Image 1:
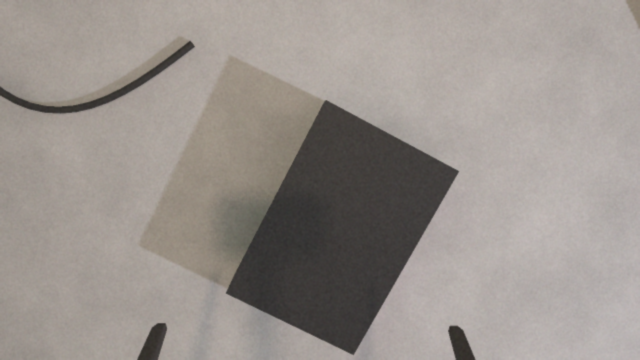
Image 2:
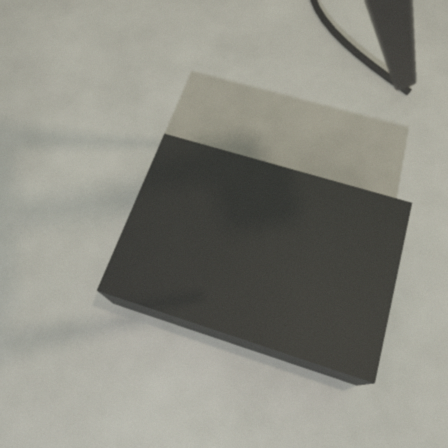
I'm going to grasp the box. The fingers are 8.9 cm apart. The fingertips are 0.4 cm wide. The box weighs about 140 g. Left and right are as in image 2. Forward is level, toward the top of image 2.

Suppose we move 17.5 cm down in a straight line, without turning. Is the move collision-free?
No
